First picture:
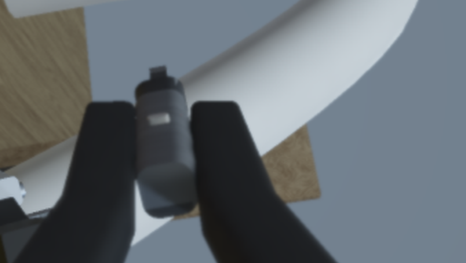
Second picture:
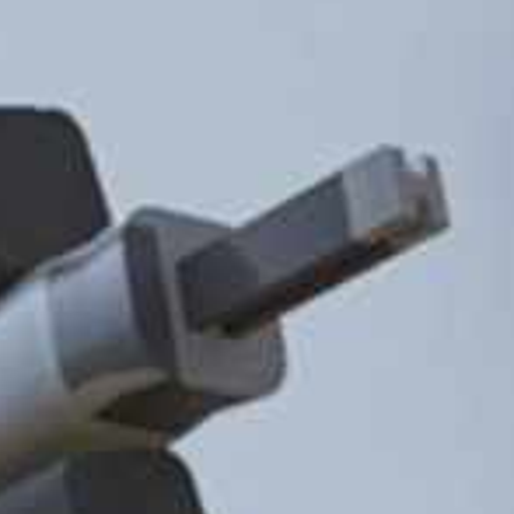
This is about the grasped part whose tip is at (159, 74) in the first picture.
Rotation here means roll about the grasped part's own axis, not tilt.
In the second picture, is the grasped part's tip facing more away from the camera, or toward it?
Toward

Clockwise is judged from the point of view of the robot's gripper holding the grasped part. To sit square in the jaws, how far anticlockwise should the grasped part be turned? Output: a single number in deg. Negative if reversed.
-12
